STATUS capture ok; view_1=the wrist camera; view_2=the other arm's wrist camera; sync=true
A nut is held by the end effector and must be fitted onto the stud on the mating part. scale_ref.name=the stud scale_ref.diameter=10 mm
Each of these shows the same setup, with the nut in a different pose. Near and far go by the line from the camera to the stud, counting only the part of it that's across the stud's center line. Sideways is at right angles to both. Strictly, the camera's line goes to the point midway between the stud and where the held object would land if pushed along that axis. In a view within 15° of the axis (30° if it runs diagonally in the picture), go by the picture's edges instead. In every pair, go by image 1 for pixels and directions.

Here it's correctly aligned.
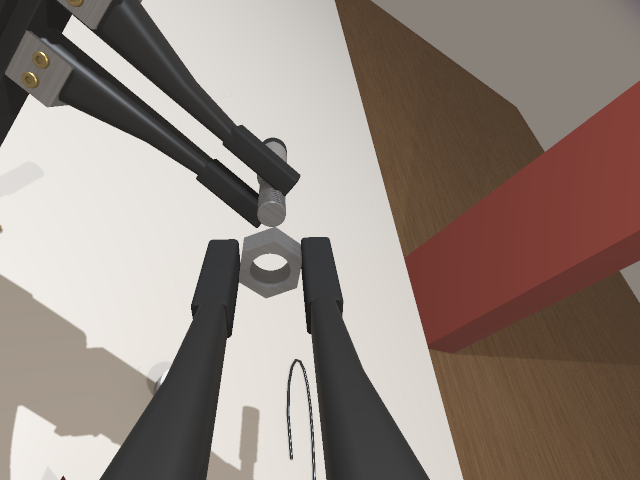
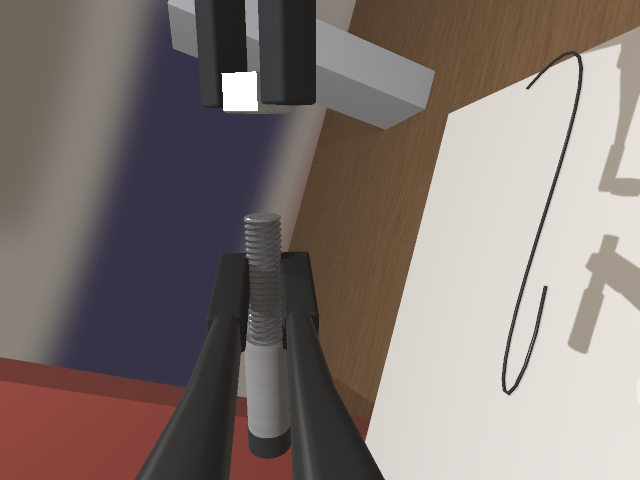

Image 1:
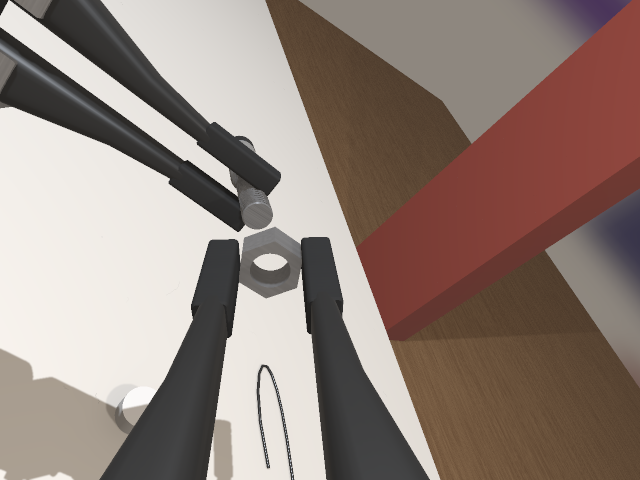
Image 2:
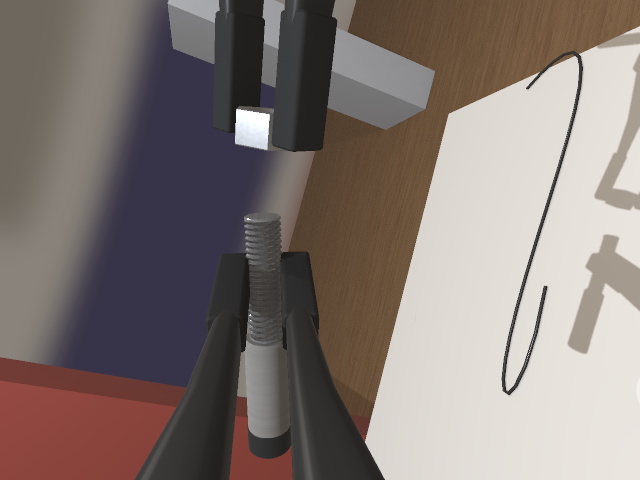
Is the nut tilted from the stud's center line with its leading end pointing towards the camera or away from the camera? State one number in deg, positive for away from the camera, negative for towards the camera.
2
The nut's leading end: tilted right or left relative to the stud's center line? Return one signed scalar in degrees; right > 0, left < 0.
9
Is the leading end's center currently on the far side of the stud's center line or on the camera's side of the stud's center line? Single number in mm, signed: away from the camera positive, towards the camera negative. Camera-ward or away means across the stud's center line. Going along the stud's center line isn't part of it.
4
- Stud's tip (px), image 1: (257,216)
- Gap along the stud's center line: 18 mm

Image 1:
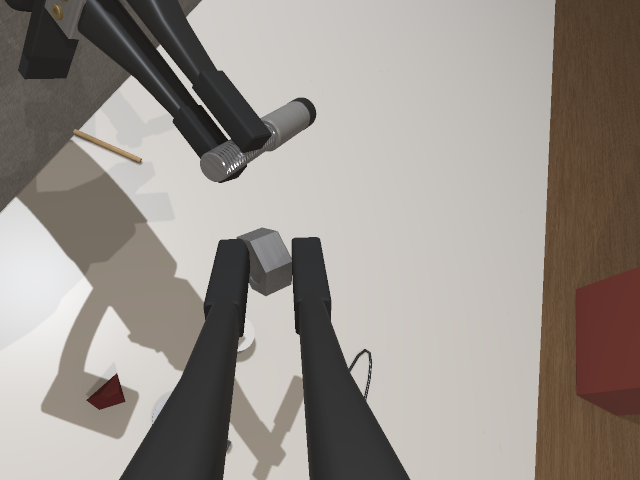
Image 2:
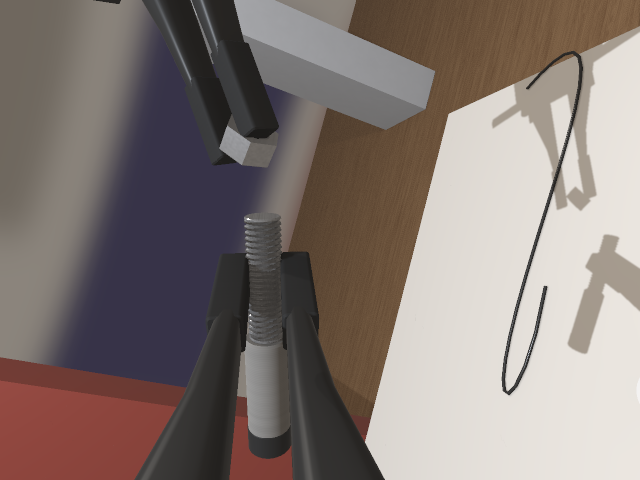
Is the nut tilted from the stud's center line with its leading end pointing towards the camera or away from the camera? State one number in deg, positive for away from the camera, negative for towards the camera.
-27
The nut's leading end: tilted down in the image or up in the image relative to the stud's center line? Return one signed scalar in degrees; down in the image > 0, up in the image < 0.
20
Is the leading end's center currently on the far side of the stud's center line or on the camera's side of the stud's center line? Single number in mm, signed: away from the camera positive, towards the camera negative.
-10
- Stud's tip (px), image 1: (212,168)
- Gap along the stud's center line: 14 mm

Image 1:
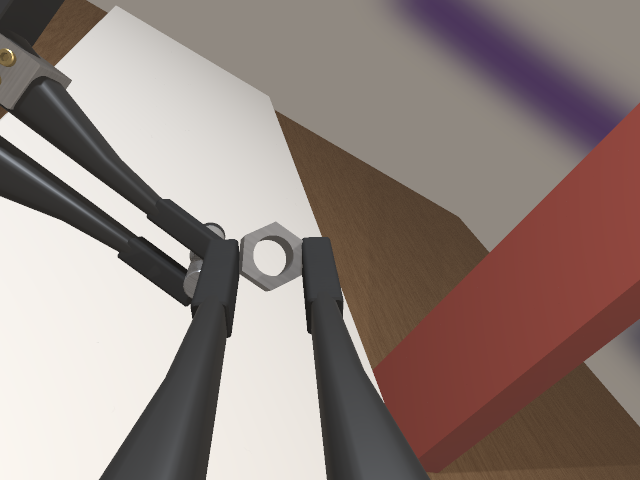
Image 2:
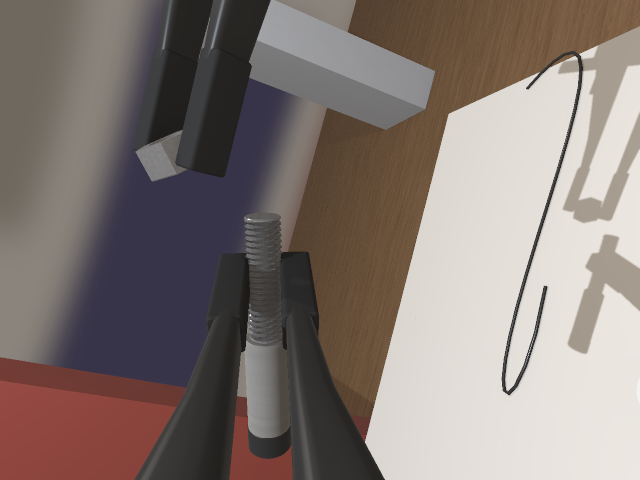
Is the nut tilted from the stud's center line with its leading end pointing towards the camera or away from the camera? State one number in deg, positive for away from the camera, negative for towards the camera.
22
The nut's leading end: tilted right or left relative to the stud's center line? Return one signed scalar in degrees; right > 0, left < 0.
-7
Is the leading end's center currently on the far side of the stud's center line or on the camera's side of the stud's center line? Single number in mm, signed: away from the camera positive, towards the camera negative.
-12
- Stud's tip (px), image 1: (199,285)
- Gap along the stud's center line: 12 mm

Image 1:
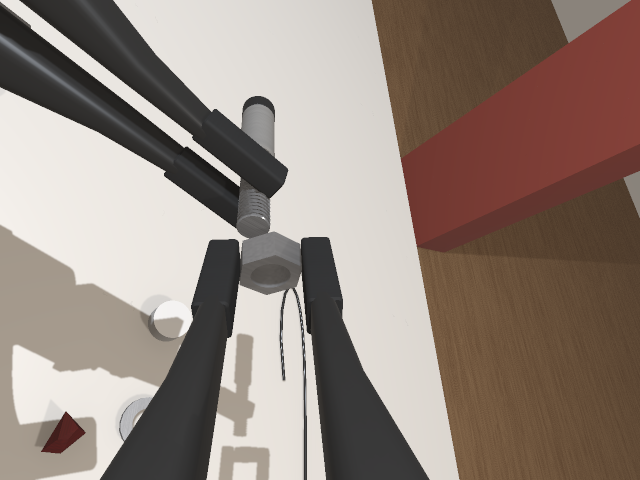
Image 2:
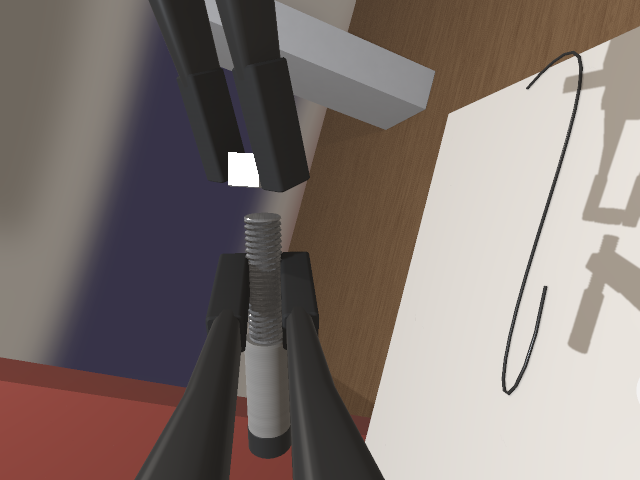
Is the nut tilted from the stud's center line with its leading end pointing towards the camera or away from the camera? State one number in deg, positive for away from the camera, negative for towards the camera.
-5
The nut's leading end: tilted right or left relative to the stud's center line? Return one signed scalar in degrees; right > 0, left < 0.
-3
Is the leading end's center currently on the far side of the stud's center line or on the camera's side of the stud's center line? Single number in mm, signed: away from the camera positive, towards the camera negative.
3
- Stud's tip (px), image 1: (253,227)
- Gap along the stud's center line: 7 mm

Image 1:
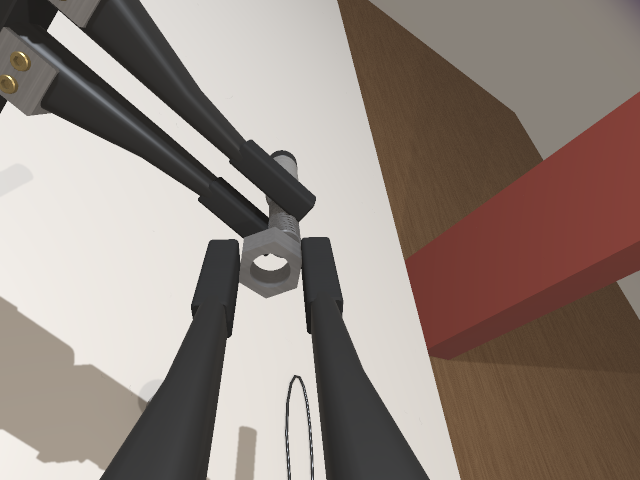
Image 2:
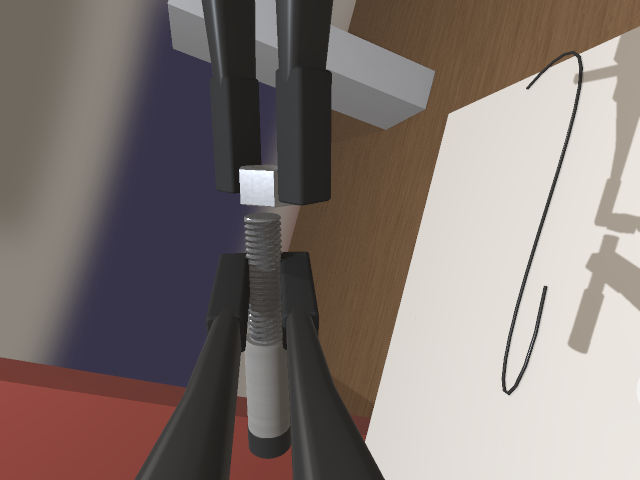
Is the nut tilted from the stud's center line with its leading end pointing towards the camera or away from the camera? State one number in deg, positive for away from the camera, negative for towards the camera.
0
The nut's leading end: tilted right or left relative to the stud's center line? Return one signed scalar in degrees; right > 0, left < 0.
0
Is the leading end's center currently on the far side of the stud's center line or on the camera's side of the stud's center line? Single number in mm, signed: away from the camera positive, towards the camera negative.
1
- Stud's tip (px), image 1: (284,244)
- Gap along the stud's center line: 4 mm
